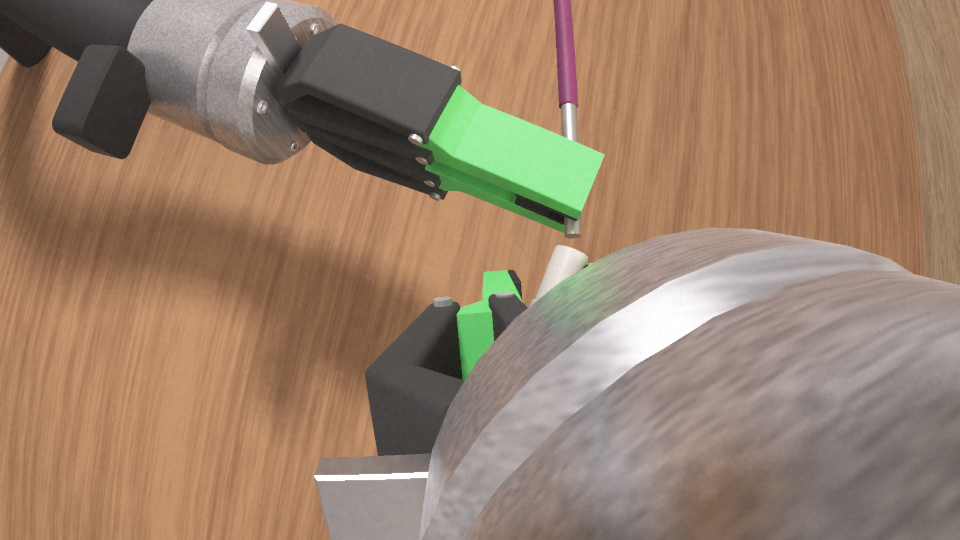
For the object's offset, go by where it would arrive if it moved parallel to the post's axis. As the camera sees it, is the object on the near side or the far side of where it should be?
the far side

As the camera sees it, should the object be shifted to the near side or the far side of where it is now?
the near side

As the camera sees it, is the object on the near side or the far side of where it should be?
the far side

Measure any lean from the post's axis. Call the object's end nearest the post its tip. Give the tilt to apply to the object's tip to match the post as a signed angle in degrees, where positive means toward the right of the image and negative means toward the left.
-21°

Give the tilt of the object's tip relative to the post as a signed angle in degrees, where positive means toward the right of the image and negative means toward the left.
+21°

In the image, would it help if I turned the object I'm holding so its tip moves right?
No
